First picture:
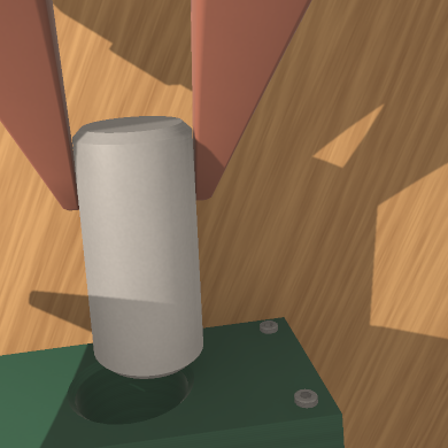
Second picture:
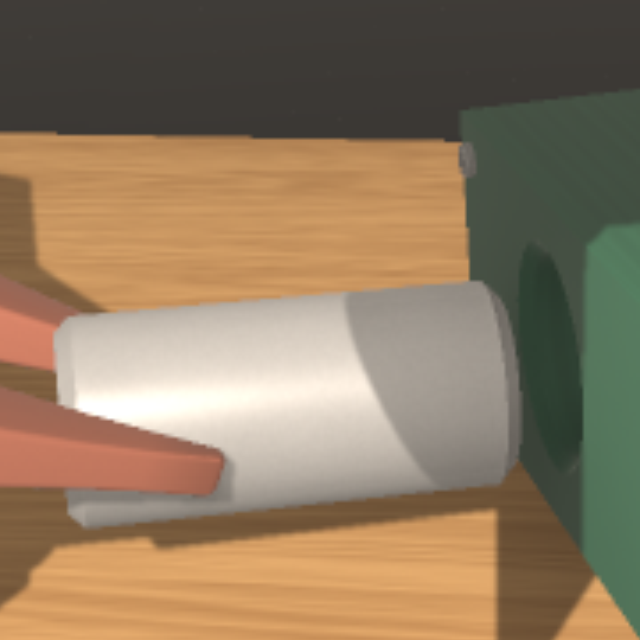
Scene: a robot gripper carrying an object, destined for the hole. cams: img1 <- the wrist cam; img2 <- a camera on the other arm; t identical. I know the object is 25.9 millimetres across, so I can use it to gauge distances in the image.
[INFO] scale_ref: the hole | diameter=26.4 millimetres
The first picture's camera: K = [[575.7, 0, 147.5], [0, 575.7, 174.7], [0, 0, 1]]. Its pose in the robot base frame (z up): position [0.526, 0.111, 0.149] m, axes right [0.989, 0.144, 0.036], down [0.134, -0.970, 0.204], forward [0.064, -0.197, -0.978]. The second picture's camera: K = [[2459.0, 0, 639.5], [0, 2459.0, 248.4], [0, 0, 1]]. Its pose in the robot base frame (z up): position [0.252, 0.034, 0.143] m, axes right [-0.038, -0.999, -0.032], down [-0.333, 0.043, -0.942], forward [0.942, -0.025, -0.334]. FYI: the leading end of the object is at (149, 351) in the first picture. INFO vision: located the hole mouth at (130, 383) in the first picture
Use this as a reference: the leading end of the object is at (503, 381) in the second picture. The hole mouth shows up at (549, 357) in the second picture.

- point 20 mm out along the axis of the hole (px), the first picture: (118, 303)
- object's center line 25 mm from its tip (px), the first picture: (141, 253)
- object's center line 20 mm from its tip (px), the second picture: (345, 396)
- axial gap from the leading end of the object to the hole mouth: 5 mm
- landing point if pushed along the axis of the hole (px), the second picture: (540, 375)
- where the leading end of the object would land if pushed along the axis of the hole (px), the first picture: (151, 370)

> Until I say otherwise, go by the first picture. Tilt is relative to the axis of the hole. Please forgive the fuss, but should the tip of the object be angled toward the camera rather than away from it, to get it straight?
Yes

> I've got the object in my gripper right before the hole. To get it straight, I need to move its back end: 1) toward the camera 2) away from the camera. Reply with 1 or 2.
2

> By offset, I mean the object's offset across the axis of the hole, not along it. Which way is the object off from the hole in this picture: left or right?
right

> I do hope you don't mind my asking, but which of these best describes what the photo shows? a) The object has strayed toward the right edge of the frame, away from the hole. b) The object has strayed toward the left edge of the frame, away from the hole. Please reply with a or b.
a

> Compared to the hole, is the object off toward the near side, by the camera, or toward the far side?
Toward the far side, 4 mm.

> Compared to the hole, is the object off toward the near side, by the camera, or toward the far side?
Toward the far side, 4 mm.

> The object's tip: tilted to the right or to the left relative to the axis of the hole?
left

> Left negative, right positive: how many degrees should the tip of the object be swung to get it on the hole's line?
3°

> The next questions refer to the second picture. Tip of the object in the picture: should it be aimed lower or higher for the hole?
higher

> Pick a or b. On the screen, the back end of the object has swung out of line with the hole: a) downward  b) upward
b
